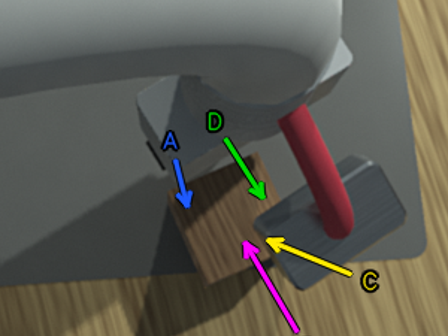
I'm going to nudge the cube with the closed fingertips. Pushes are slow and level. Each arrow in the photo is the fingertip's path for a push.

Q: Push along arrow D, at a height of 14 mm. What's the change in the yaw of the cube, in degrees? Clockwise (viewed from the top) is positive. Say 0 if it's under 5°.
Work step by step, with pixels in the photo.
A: The push goes from (226, 139) to (262, 196).
In the photo, it goes mostly down.
The center of mass is at (230, 221).
The push's line passes right of the center of mass.
Pushing down, right of the center of mass, turns it clockwise.
Answer: 24
